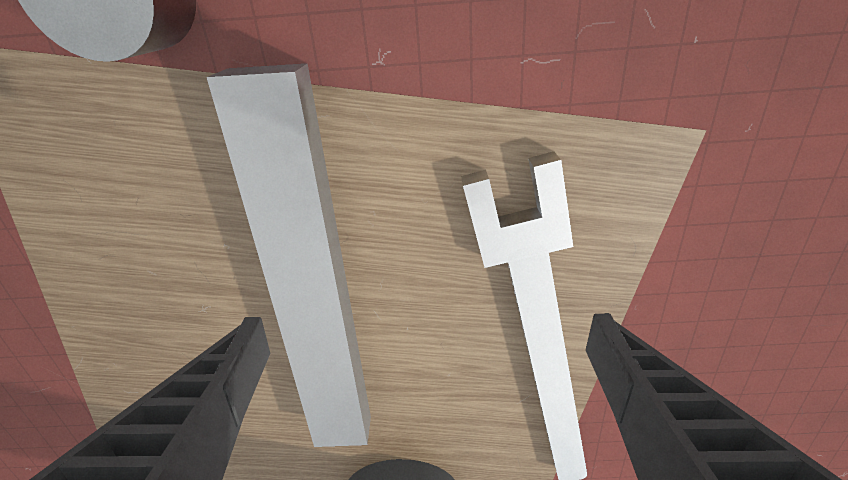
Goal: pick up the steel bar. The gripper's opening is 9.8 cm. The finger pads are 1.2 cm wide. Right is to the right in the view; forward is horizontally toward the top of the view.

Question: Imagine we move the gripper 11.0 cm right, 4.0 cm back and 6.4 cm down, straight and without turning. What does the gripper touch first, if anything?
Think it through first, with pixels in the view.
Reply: Path of the gripper's tip: (427, 333) to (657, 304)
Height above the table: 9.6 cm to 3.2 cm
Nothing is in the way.
Answer: Nothing

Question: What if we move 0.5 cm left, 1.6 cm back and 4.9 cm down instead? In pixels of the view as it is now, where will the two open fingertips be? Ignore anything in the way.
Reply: (297, 284) and (531, 281)

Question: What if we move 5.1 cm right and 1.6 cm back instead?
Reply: (432, 373) and (736, 370)

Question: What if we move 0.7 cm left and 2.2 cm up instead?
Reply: (215, 391) and (590, 388)

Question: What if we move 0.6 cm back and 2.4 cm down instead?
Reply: (290, 303) and (563, 300)
